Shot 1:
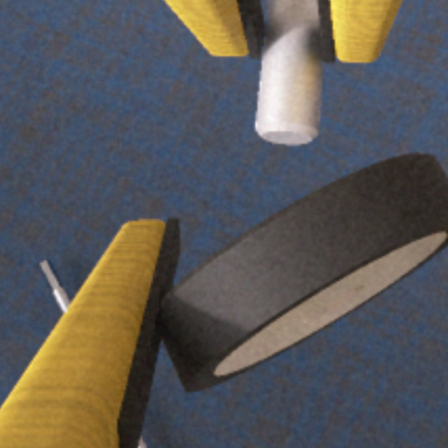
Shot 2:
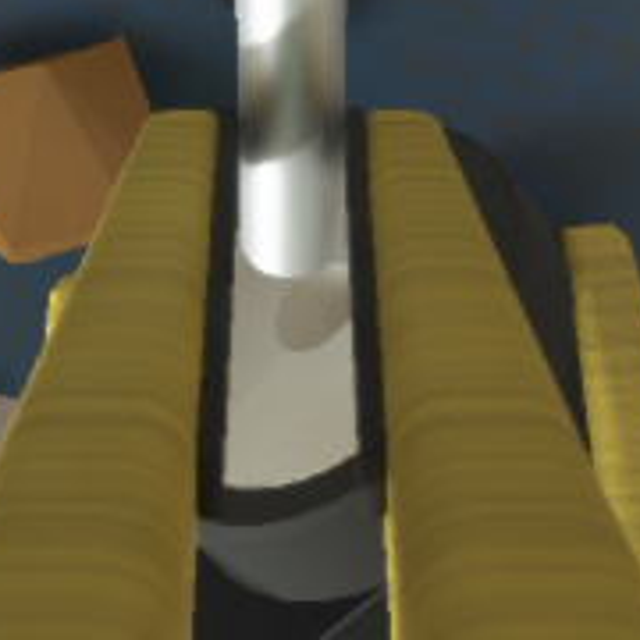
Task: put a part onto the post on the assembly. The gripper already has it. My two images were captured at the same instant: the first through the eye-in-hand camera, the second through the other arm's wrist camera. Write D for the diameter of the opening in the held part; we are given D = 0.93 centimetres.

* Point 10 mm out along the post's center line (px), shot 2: (291, 330)
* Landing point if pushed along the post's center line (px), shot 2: (317, 205)
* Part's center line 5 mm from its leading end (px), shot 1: (316, 270)
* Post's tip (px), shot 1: (286, 137)
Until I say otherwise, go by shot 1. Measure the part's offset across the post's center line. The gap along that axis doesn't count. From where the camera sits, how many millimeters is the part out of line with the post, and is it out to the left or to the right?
3 mm, to the right
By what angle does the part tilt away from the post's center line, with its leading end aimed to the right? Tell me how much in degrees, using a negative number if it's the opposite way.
-33
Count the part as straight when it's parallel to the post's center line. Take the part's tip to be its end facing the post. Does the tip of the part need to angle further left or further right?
Further right
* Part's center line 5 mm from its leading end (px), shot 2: (345, 339)
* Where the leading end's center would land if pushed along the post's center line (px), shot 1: (305, 148)
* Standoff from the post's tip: 12 mm
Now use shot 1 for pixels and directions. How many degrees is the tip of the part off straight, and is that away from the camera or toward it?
3°, away from the camera
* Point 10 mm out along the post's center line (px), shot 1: (279, 211)
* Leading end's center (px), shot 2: (316, 306)
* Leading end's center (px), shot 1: (298, 237)
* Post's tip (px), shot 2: (291, 246)
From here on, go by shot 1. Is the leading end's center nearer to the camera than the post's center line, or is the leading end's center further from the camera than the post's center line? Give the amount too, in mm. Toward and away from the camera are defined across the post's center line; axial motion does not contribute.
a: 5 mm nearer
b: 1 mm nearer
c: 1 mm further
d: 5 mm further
d
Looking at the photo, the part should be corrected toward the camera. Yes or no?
Yes
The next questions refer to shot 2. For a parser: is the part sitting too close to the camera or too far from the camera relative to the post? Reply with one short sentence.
It is too far from the camera.
